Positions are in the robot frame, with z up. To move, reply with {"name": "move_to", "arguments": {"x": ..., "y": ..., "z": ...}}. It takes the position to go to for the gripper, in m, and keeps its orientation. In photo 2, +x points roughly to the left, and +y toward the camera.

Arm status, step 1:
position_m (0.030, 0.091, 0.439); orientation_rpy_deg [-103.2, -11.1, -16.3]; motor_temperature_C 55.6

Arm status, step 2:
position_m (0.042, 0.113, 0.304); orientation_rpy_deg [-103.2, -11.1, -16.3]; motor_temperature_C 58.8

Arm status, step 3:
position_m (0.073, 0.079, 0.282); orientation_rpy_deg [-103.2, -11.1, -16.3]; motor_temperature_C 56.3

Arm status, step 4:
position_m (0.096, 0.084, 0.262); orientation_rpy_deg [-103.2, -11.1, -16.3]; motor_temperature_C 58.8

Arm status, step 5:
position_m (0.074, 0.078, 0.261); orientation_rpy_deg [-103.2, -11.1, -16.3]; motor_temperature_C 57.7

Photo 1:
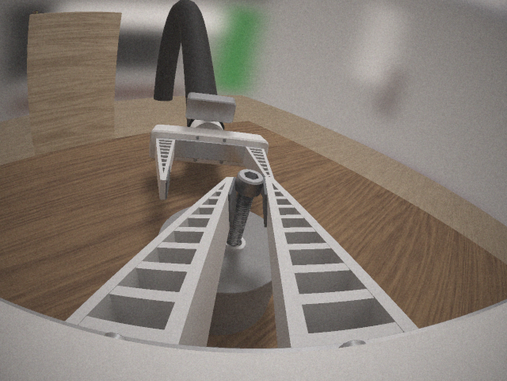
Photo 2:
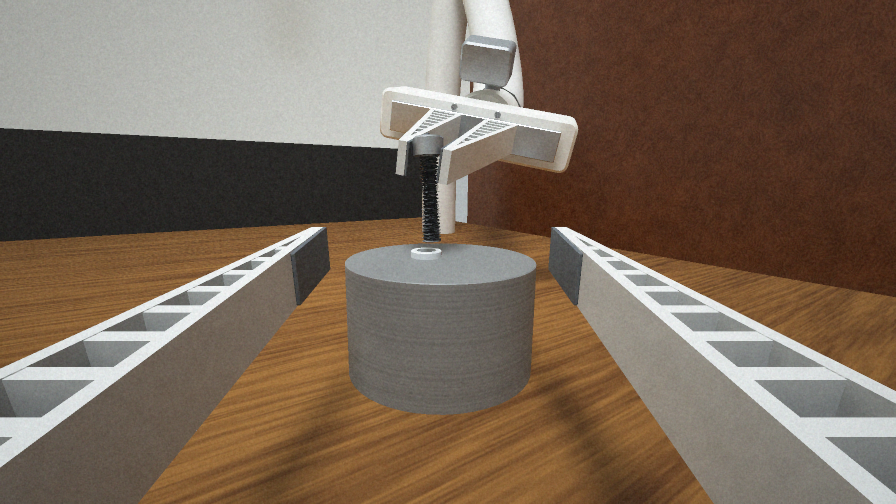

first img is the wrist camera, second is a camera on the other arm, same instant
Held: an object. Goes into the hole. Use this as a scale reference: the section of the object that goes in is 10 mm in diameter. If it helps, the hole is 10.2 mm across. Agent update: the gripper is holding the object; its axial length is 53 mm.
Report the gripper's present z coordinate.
0.261 m
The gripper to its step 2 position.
{"name": "move_to", "arguments": {"x": 0.042, "y": 0.113, "z": 0.304}}
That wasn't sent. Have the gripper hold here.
{"name": "move_to", "arguments": {"x": 0.074, "y": 0.078, "z": 0.261}}
